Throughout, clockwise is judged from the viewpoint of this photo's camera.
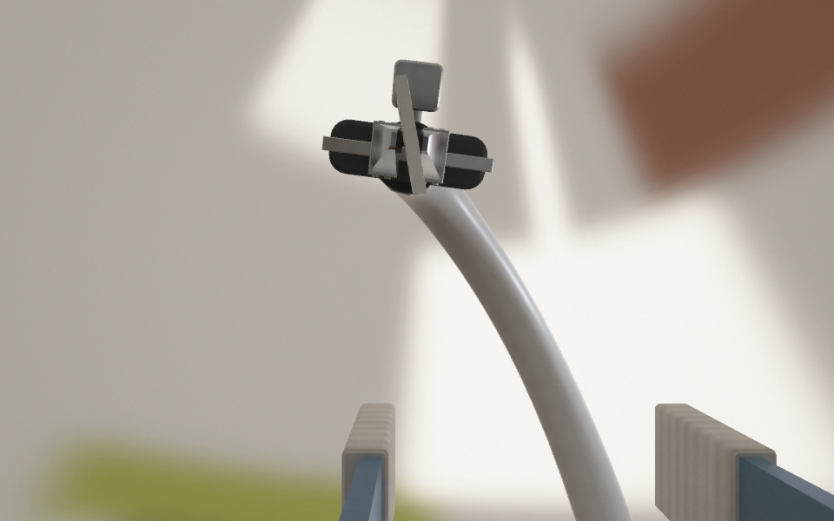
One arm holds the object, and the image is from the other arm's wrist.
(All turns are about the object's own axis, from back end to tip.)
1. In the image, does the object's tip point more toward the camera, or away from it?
toward
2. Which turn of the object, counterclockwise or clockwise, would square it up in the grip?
clockwise
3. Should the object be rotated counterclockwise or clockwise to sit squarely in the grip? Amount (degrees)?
clockwise, 17 deg
